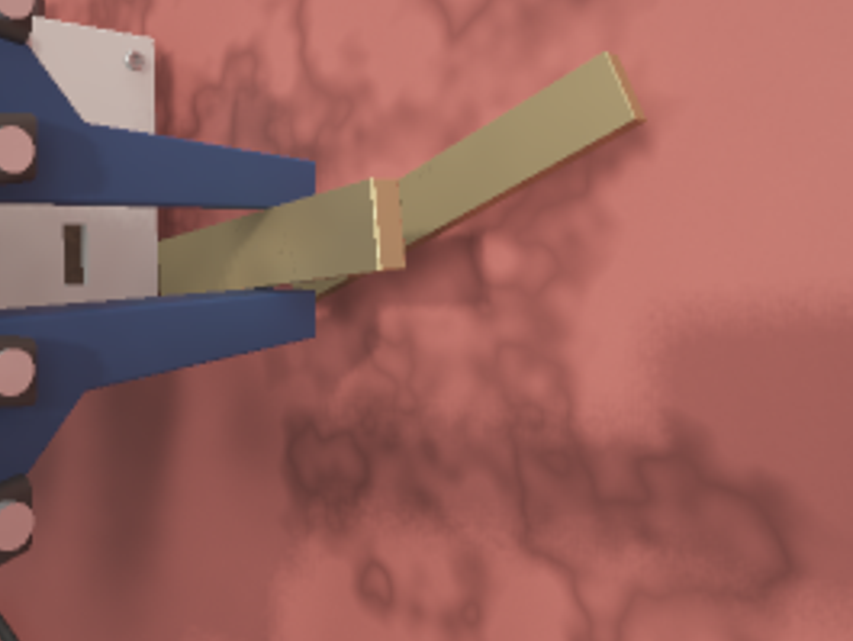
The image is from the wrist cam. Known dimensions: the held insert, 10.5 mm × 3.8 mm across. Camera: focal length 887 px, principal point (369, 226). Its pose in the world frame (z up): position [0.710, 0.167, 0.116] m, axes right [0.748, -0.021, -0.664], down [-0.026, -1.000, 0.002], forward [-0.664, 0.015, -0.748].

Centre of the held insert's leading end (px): (168, 270)
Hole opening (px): (76, 254)
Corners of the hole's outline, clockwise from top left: (63, 223), (87, 223), (88, 284), (64, 285)
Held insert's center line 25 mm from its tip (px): (225, 258)
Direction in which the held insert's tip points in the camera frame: [-0.54, 0.12, 0.83]
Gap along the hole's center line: 21 mm
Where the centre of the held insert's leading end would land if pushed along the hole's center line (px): (105, 269)
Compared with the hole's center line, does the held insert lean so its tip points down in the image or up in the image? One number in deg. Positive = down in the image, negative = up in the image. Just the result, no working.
+5
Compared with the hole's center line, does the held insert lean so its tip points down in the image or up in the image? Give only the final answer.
Down
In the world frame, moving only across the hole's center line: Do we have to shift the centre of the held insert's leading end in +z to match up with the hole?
Yes
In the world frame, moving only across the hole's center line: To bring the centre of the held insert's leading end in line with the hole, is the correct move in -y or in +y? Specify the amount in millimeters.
3 mm +y
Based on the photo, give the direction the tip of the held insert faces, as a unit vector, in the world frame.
[-0.96, -0.09, -0.26]
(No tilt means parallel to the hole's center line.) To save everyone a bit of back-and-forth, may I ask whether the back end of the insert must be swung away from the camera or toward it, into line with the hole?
Away
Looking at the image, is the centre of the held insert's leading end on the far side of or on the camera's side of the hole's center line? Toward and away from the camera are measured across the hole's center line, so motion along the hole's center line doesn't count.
Far side
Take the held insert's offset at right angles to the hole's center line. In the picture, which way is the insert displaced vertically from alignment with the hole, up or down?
Down
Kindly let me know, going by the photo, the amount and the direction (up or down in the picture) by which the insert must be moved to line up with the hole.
Up, 3 mm
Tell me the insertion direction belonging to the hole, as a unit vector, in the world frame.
[-1.00, 0.00, 0.00]
